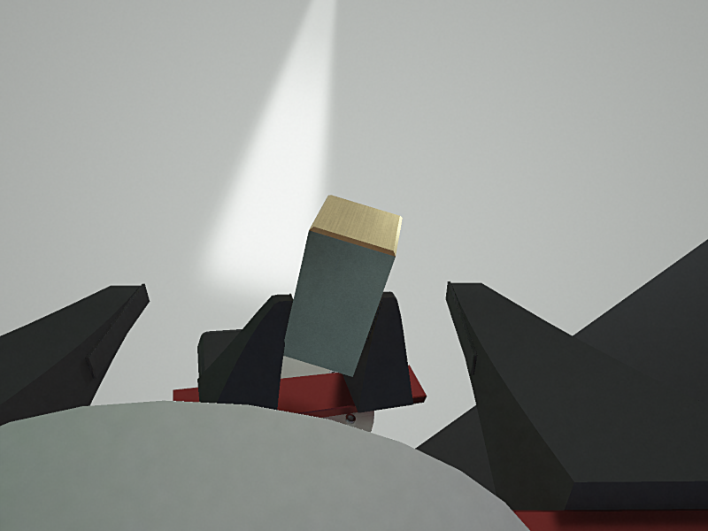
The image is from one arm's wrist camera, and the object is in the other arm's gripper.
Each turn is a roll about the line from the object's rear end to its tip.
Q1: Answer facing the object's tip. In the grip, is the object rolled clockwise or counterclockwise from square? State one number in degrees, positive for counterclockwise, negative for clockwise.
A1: -30
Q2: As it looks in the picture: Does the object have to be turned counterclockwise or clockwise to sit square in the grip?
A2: Counterclockwise
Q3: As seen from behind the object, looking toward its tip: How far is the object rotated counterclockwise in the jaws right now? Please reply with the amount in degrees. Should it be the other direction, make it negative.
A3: +30
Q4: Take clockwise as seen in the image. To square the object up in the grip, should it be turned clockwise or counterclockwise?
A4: Counterclockwise
